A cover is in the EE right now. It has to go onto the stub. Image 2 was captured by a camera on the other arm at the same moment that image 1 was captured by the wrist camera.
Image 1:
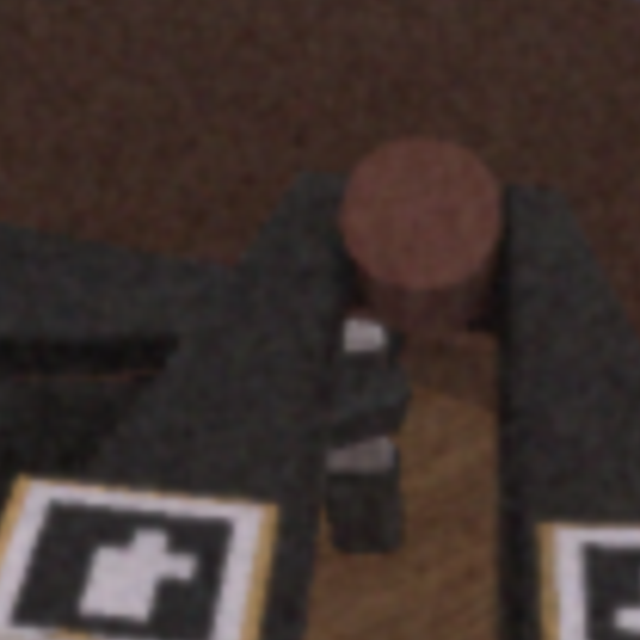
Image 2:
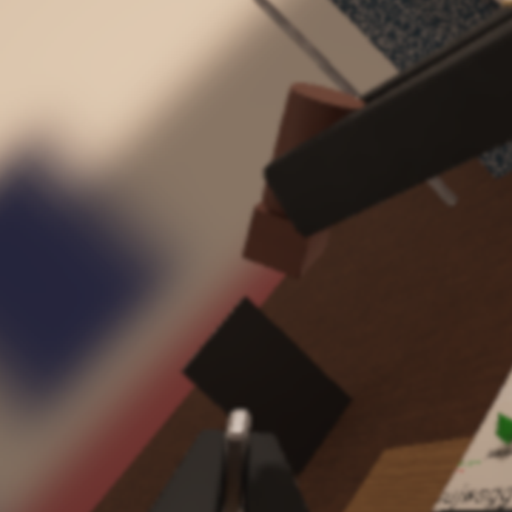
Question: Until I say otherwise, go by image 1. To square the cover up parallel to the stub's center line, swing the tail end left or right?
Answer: right
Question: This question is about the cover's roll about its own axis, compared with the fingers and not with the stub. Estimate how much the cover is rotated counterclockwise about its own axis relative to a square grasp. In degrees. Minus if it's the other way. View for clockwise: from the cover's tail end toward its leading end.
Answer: -9
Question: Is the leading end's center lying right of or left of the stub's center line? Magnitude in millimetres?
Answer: right, 10 mm
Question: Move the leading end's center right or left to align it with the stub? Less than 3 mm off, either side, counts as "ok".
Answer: left
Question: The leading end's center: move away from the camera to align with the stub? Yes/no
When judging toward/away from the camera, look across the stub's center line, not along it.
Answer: yes
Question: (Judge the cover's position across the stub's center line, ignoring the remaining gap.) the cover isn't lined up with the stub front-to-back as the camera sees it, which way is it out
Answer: forward, toward the camera
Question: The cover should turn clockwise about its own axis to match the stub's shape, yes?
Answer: no
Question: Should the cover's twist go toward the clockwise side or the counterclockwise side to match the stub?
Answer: counterclockwise
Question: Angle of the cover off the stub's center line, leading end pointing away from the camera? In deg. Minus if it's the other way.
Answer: 9
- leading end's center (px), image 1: [433, 283]
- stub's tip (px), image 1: [342, 332]
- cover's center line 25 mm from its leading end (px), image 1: [422, 225]
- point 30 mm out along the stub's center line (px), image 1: [330, 233]
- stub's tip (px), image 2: [238, 421]
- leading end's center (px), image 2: [284, 253]
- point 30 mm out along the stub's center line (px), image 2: [249, 268]
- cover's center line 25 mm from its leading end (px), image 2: [320, 120]
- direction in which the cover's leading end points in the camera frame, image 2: [-0.24, 0.89, 0.39]
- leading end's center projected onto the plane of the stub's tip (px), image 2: [271, 397]
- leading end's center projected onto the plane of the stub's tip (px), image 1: [430, 374]
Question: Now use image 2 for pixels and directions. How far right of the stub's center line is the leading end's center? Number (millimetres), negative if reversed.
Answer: 6
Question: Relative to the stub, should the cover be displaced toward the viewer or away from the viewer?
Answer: Toward the viewer
